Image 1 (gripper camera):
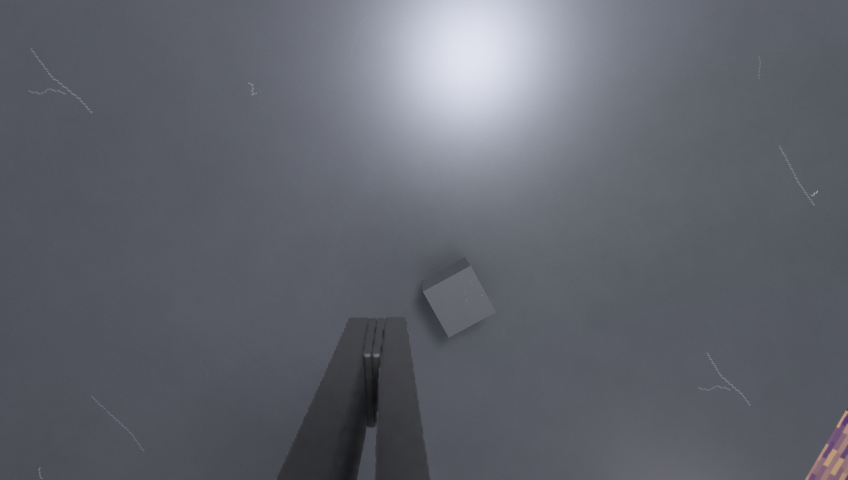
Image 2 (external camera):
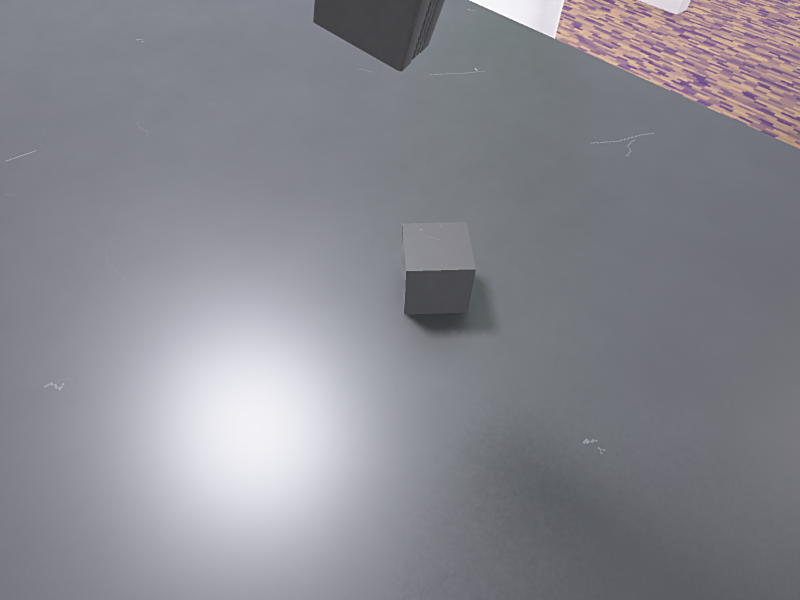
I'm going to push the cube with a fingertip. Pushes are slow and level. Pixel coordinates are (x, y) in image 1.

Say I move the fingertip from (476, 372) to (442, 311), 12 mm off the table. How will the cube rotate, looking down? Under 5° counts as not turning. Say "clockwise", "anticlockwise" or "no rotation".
clockwise
